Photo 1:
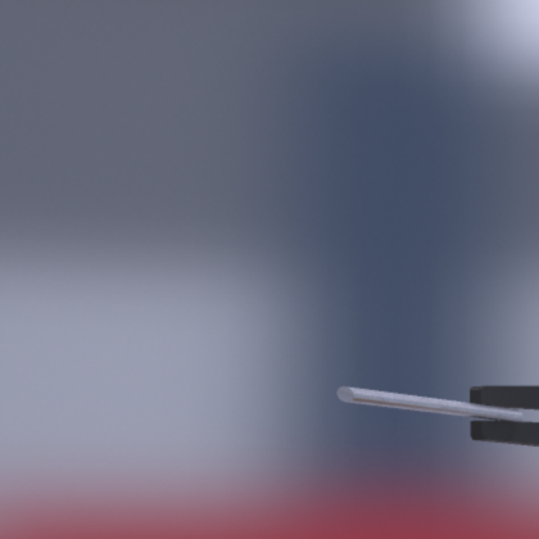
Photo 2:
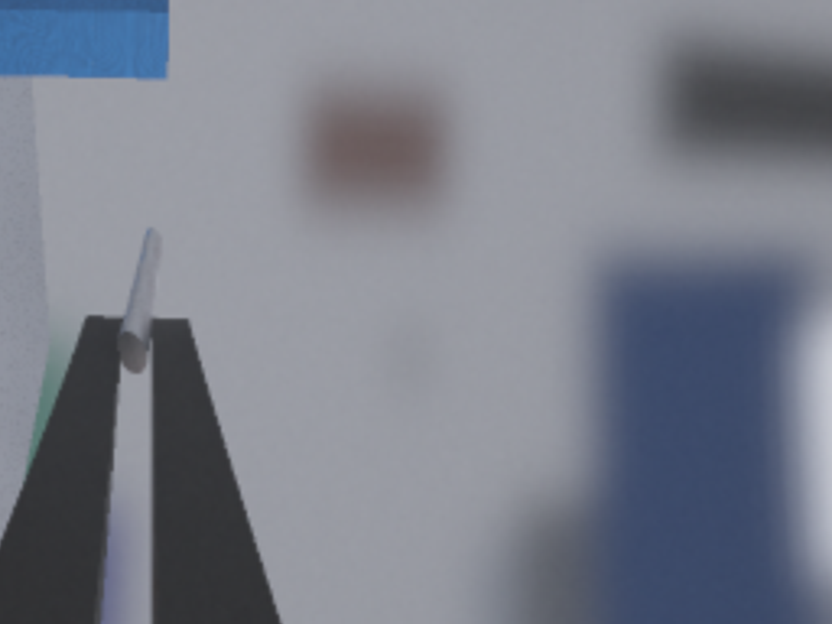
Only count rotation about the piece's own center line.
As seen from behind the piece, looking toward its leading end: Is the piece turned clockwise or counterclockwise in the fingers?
counterclockwise
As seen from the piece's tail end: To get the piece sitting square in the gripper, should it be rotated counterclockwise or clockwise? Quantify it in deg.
19° clockwise
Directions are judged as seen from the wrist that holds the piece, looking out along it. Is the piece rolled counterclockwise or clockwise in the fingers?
counterclockwise
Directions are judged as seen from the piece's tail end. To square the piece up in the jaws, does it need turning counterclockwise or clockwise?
clockwise
